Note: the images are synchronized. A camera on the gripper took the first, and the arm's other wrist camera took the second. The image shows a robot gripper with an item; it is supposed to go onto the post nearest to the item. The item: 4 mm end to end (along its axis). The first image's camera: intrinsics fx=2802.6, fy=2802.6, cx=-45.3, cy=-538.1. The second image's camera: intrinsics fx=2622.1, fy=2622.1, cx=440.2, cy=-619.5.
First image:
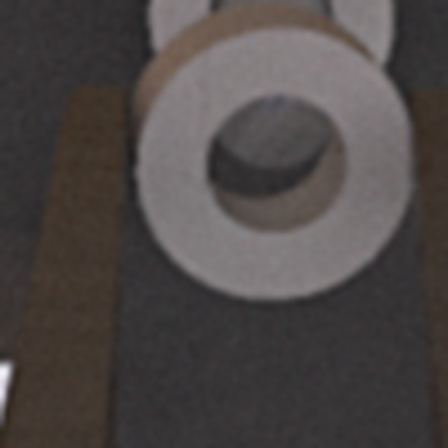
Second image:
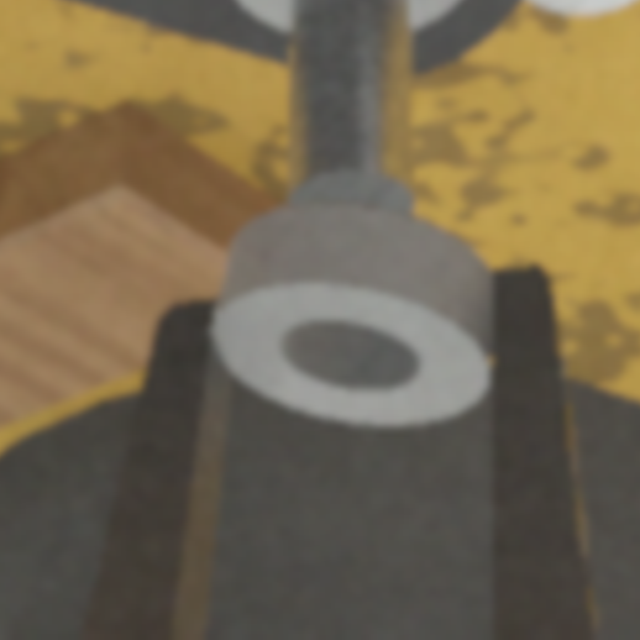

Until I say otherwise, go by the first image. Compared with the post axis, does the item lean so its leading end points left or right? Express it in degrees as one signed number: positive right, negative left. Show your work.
Leading end at x=260, y=131
10 mm back along its center line: x=299, y=210
If it were straight, that would be at x=260, y=210
The difference has a component of 38.7 px right
At about 22.35 px/mm, that's 38.7 / 22.35 = 1.7 mm
Its rear end leans asin(1.7 / 10) = 10° that way, so its leading end points left
=> -10

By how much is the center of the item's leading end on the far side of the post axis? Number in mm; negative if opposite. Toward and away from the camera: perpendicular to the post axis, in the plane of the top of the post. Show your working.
The first image: leading end at x=260, y=131, post at x=272, y=107
The second image: leading end at x=364, y=271, post at x=351, y=205
Let g be the gap along the axis, d the offset away from the first image's camera, and s the offset to the right in the first image
s ≈ -0.6 mm
In the first image it looks 1.1 mm out along the axis: 0.34 g + 0.94 d + 0.01 s = 1.1
In the second image it looks 3.1 mm out along the axis: 0.86 g - 0.51 d + 0.09 s = 3.1
Solving: g = 3.6 mm, d = -0.1 mm
=> -0.1

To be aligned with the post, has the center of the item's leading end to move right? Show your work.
Leading end at x=260, y=131, post at x=272, y=107
Gap along the axis ≈ 3.6 mm
Pushed straight on, it lands at x=260, y=106
Its miss has a component of 12.9 px left
Scale that way ≈ 20.19 px/mm
Offset = 12.9 / 20.19 = 0.6 mm
=> yes

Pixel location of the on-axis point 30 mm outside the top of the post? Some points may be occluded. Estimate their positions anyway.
x=278, y=371

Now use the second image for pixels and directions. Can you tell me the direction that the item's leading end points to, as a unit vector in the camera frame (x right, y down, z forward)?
[0.14, -0.67, 0.73]

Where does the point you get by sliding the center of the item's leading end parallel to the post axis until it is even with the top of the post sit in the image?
x=364, y=204
